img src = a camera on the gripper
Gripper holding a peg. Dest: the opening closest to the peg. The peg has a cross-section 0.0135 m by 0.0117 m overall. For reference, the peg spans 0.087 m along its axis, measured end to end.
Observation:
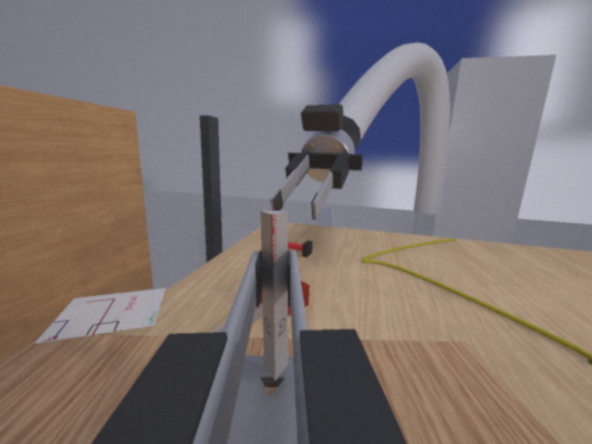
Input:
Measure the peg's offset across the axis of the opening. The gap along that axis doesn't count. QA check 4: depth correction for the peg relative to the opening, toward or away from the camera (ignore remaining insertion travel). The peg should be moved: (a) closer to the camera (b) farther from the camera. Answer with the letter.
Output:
a
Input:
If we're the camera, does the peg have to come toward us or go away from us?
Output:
toward us
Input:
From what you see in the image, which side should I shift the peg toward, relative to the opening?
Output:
The left
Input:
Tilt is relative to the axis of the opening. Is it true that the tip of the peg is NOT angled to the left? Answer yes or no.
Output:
yes
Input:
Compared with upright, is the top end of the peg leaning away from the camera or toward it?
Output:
away
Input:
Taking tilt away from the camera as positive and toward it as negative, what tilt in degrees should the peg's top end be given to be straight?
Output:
-4°
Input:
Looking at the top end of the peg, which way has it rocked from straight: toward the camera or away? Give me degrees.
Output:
Away from the camera, 4°
